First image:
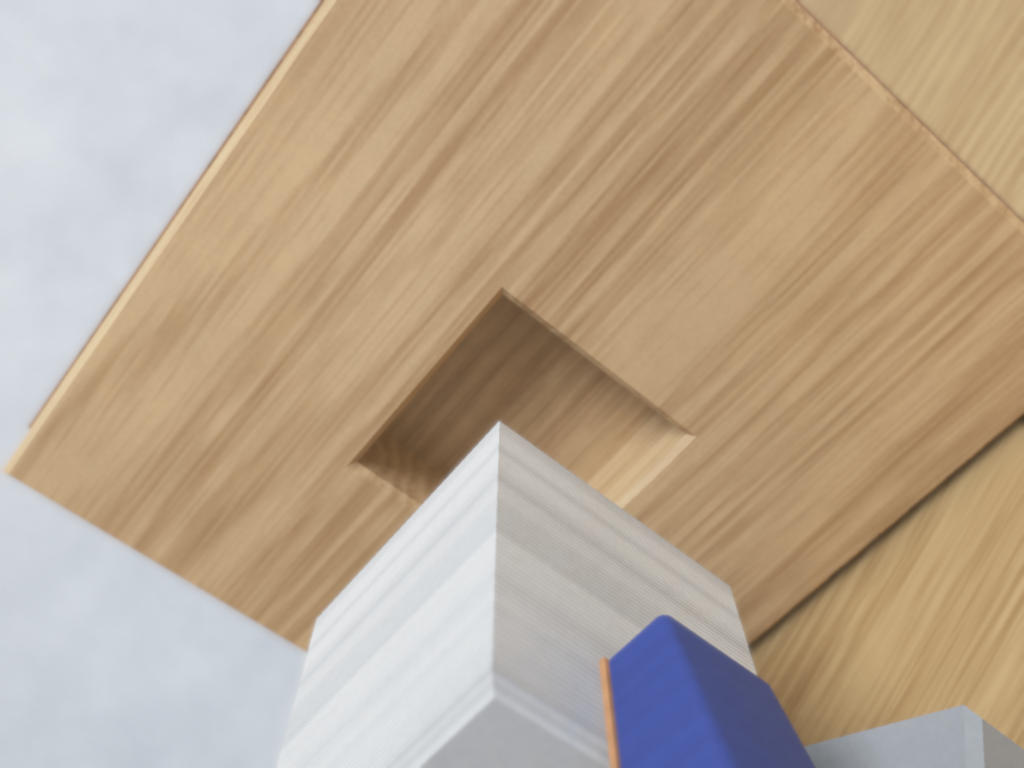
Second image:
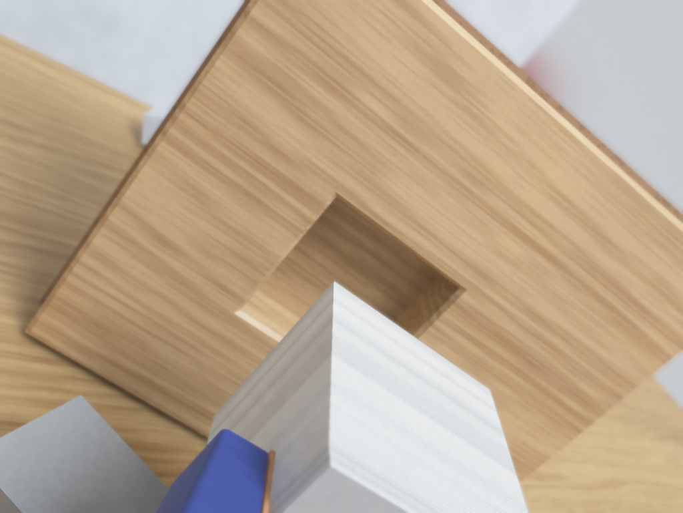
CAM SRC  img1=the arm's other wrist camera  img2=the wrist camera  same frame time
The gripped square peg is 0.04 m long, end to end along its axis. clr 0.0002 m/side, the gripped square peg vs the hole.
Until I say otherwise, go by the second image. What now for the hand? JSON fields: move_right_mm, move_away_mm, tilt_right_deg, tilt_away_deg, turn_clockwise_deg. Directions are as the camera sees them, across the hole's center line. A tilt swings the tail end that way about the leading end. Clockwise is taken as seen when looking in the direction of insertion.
{"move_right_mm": 0.0, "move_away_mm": -0.1, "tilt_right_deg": 0, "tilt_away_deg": 0, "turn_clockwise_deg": 0}
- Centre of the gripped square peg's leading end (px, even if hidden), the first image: [521, 596]
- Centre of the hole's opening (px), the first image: [520, 451]
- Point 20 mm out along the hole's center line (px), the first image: [520, 530]
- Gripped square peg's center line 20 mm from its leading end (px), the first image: [522, 724]
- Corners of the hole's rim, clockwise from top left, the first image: [502, 296], [686, 437], [535, 585], [356, 465]
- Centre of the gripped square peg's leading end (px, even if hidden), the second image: [350, 397]
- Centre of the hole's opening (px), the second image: [349, 301]
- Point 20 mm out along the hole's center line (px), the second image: [350, 353]
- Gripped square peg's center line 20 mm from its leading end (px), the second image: [351, 483]
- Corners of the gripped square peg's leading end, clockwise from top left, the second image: [335, 286], [478, 386], [363, 491], [225, 409]
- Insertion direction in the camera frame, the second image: [0.00, -0.45, 0.89]
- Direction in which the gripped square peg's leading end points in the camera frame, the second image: [0.00, -0.45, 0.89]
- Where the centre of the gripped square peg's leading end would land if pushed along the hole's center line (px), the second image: [349, 301]
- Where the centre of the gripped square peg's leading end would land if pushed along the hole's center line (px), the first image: [520, 451]
